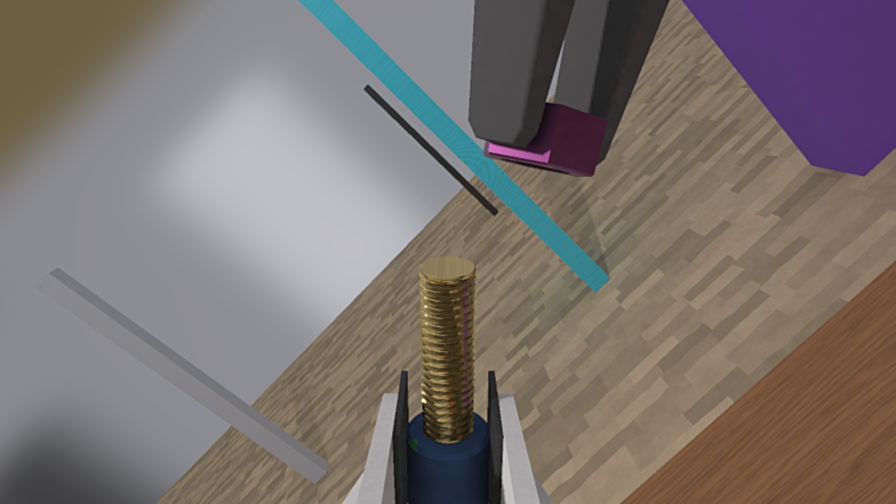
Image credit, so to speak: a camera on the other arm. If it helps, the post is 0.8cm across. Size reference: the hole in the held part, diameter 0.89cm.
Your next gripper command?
Swing the held part's rear end 11° left and 15° towards the camera, pivoting on its leading end. Shift the held part 10.9 mm left and 1.3 mm away from the camera. Then slide it straight on.
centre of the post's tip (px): (447, 266)
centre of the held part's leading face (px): (535, 166)
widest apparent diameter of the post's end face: 56 px
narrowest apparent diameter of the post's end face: 22 px
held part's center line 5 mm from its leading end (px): (544, 126)
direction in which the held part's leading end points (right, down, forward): [-0.21, 0.97, 0.12]
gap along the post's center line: 14.3 mm
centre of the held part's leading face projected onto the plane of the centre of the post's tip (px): (529, 272)
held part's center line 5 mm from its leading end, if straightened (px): (537, 125)
